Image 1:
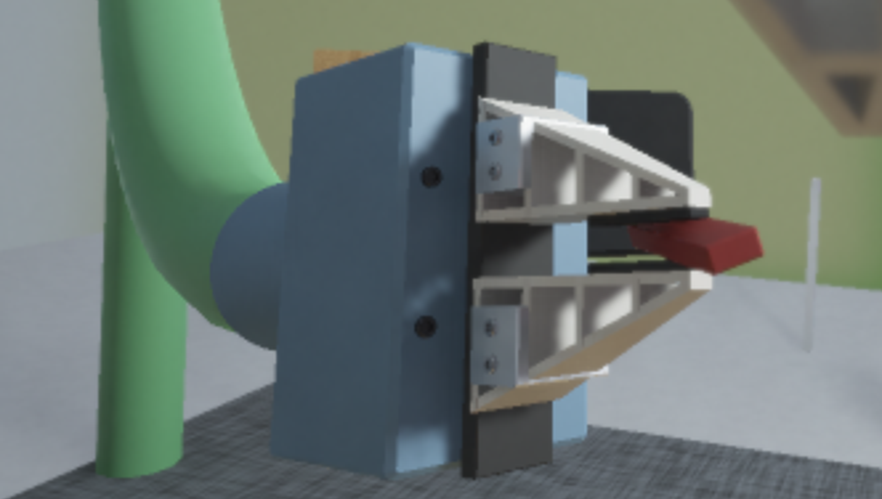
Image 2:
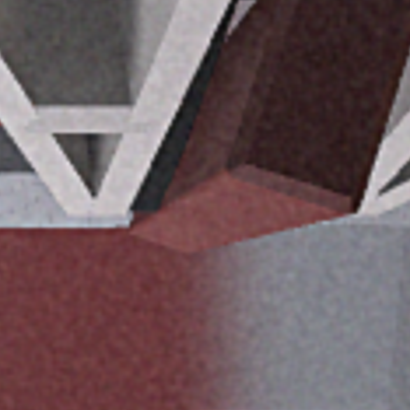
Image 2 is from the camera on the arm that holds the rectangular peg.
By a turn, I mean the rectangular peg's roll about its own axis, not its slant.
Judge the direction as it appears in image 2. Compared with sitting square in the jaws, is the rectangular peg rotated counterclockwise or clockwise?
Clockwise

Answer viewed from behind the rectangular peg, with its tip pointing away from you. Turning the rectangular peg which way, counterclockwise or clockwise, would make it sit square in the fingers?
Counterclockwise
